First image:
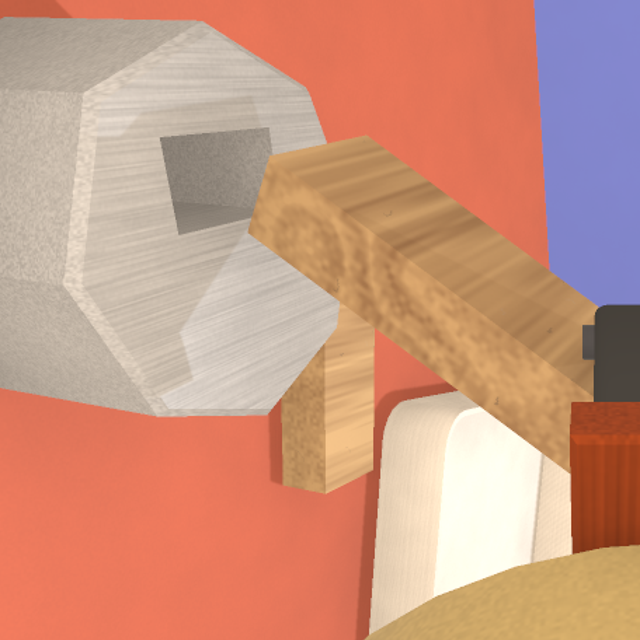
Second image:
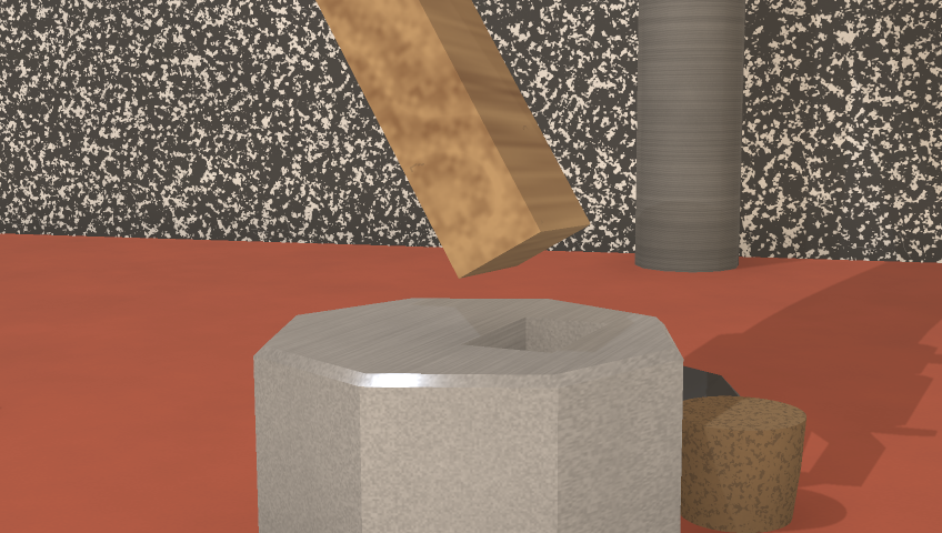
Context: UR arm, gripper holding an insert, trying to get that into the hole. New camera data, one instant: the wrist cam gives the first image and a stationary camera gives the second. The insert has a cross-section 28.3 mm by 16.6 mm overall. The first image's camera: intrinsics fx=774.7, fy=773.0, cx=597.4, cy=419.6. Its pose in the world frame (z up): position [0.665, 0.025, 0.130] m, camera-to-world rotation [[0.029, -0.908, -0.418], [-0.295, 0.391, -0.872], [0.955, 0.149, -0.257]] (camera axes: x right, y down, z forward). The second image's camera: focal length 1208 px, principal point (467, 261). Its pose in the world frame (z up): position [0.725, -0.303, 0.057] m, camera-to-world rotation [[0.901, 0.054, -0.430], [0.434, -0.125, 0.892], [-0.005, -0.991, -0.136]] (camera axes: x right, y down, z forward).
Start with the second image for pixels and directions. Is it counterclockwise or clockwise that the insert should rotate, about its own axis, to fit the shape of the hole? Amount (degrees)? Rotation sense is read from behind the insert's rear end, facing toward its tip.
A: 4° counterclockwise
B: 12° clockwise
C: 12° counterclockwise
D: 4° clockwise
D
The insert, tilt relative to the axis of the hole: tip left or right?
right
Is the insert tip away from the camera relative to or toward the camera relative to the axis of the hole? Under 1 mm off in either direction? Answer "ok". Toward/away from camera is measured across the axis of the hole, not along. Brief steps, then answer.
The second image: tip at (527, 250), hole at (538, 333)
The first image: tip at (309, 181), hole at (226, 178)
Let g be the gap along the axis, d the offset away from the second image's camera, and s the offset to the right in the second image
s ≈ -1.8 mm
In the second image it looks 14.6 mm out along the axis: 0.98 g + 0.19 d = 14.6
In the first image it looks 14.7 mm out along the axis: 0.75 g - 0.56 d - 0.35 s = 14.7
Solving: g = 15.7 mm, d = -4.1 mm
Answer: toward
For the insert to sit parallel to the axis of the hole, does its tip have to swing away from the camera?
yes
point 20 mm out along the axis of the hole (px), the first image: (314, 185)
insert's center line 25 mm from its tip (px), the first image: (411, 257)
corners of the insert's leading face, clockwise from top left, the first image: (269, 155), (366, 135), (342, 202), (247, 232)
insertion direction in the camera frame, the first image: [-0.95, -0.15, 0.26]
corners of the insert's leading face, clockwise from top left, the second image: (458, 278), (540, 231), (590, 224), (516, 266)
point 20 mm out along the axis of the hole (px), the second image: (538, 223)
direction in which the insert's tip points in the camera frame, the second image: [0.46, 0.88, -0.12]
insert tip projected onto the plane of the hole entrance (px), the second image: (527, 338)
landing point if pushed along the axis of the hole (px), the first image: (242, 176)
